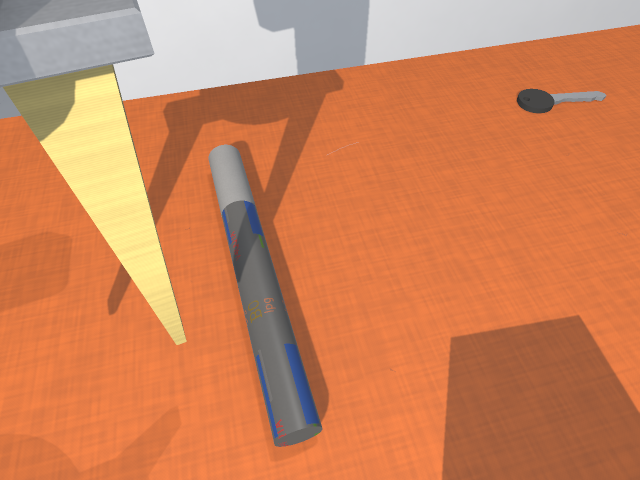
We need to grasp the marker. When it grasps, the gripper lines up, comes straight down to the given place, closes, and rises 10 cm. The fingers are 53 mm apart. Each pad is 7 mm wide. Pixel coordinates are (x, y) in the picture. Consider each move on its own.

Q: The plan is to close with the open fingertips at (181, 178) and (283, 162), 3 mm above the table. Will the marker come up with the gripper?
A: Yes.

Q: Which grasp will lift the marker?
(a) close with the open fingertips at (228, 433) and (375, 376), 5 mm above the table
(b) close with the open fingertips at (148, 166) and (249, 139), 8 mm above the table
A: (a)

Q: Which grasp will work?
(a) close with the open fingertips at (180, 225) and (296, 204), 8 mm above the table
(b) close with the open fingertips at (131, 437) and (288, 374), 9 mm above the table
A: (a)

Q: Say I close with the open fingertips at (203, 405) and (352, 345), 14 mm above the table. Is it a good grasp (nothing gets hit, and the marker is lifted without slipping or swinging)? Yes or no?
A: No

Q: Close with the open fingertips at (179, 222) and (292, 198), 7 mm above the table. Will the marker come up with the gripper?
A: Yes.

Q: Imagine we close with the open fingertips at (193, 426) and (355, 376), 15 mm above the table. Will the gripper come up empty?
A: Yes.

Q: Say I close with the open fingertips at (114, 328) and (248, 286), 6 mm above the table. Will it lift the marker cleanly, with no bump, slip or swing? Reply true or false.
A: false
